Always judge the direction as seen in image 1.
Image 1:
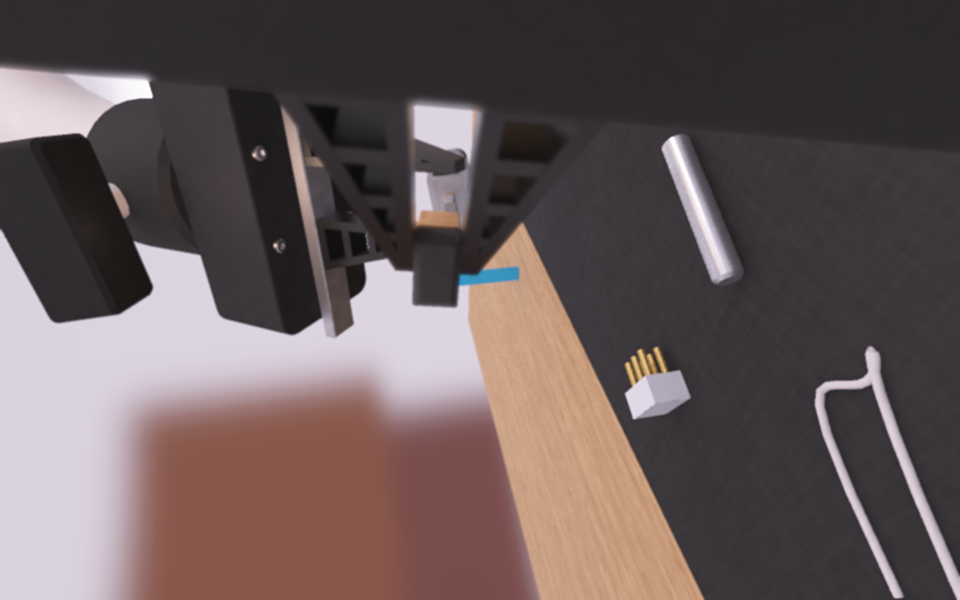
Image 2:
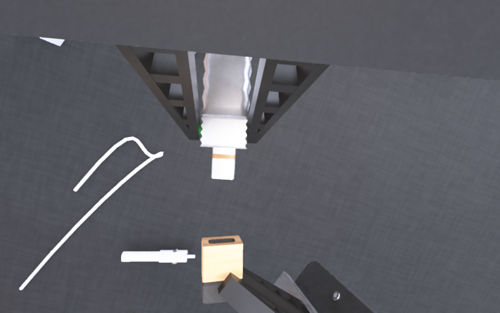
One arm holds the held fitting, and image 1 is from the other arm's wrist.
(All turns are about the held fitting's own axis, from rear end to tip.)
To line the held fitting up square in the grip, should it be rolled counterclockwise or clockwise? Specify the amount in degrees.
Clockwise, 8 degrees

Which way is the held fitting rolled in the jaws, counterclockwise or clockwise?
Counterclockwise
